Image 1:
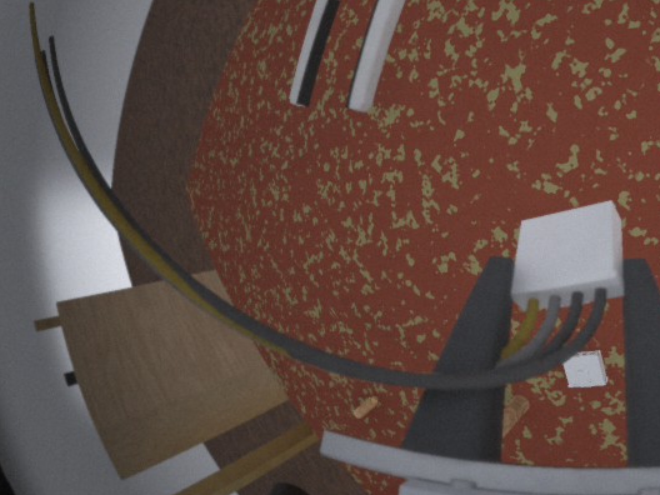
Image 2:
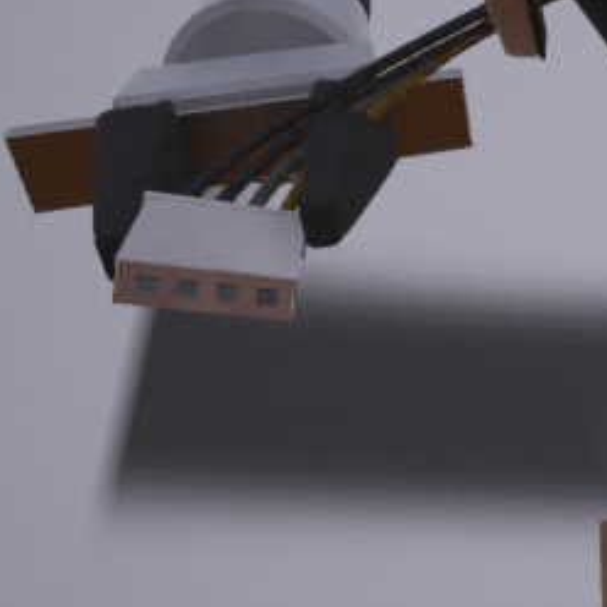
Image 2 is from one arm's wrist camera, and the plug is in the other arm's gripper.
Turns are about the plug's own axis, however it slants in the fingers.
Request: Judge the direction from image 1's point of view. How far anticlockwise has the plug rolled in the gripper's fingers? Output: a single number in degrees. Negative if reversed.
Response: 20

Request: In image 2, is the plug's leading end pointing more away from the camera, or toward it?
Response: Toward

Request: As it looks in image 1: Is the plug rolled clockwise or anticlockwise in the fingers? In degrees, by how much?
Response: Anticlockwise, 20 degrees

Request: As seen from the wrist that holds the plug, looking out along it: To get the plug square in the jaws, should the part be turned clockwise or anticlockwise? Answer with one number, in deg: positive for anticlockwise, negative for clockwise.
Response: -20

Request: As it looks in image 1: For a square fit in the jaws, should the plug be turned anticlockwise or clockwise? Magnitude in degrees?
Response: Clockwise, 20 degrees
